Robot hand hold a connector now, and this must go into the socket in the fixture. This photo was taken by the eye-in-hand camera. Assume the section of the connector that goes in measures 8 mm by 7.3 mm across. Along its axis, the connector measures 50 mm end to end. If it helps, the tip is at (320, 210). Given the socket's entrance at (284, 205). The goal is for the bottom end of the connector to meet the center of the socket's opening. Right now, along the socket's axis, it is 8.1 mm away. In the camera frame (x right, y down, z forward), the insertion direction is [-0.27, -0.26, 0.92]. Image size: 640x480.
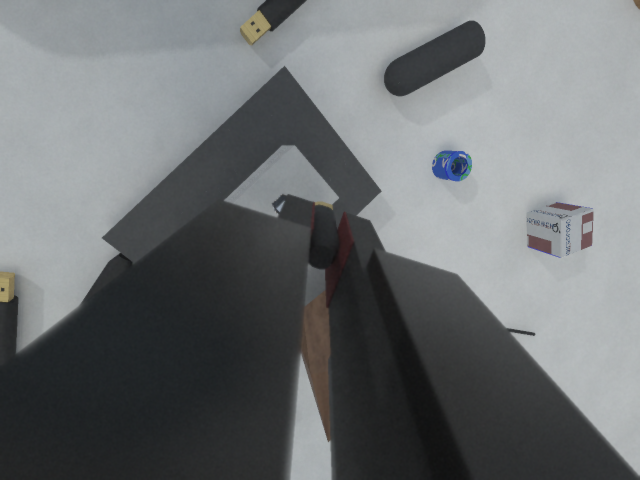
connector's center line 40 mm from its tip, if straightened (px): (357, 235)
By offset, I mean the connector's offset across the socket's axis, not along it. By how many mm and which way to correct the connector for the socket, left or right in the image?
13.7 mm left
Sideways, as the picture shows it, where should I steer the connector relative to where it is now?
Further left
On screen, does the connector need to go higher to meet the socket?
Yes
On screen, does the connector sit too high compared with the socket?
No
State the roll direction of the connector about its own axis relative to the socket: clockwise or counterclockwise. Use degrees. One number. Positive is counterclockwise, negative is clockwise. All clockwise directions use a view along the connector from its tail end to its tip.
31
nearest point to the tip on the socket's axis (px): (287, 208)
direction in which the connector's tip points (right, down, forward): [0.00, -0.33, 0.94]
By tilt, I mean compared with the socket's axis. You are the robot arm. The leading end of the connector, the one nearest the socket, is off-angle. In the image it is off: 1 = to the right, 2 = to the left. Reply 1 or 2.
1
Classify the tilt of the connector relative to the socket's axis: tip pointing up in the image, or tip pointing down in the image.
up
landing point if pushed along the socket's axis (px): (315, 207)
